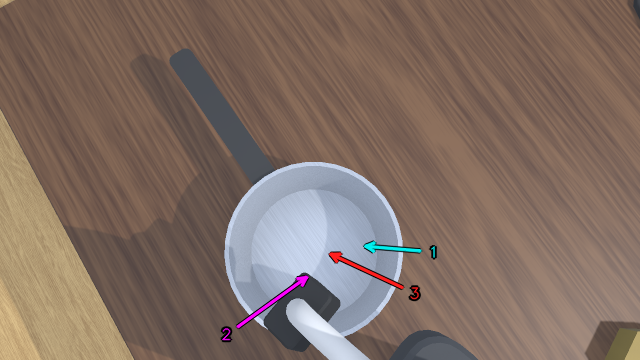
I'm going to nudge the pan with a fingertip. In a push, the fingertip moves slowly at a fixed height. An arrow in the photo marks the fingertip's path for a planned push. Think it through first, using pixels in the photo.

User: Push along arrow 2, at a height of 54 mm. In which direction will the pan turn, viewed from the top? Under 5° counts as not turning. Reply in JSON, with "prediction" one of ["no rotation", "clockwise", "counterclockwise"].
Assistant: Center of mass: (308, 242)
Path: (238, 326) to (306, 277)
Looking along the push, its line passes 24 mm right of the center of mass.
Pushing on the right turns it counterclockwise.
Answer: {"prediction": "counterclockwise"}
